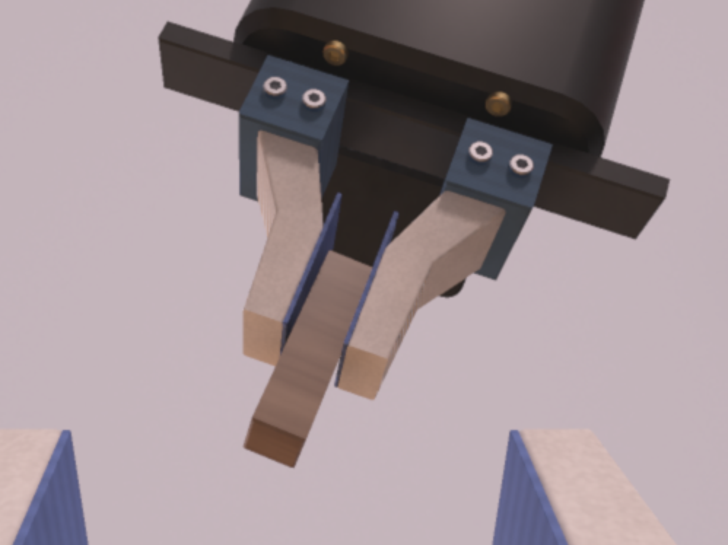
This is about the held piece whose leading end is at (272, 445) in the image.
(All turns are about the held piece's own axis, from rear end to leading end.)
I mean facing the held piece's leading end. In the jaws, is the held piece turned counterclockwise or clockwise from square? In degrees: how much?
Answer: 5° clockwise

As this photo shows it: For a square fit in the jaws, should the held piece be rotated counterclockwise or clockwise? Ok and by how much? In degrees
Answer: 5° counterclockwise

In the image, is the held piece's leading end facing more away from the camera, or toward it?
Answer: toward
